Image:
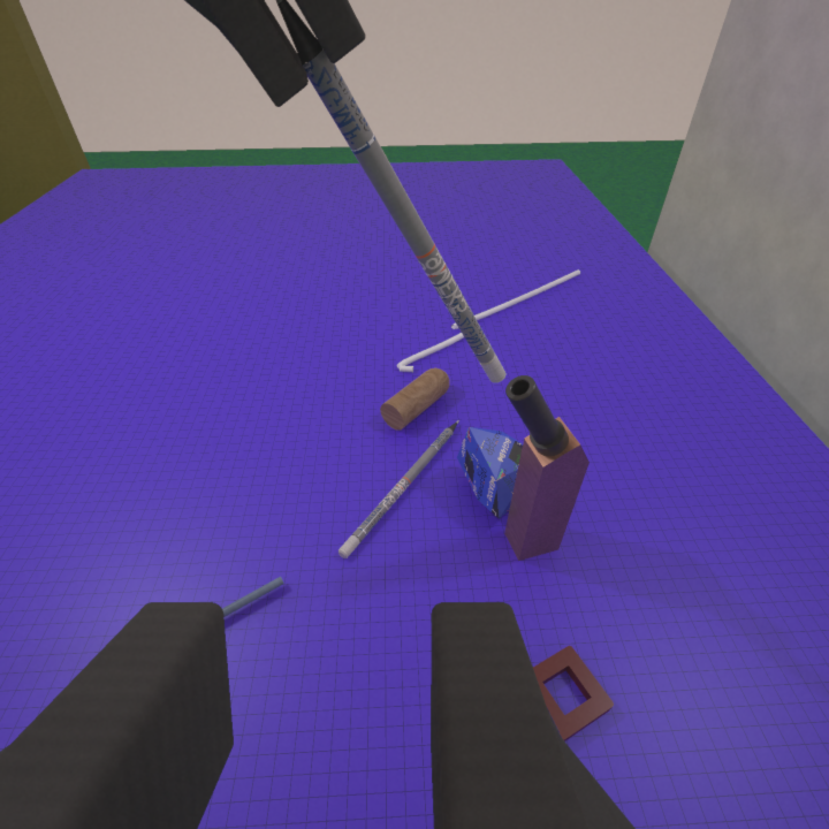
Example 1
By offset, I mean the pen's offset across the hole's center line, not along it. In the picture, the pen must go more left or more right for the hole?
More right
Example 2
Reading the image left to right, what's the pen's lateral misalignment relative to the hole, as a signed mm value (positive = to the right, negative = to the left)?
-5.7 mm
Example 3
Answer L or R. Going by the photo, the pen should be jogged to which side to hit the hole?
R
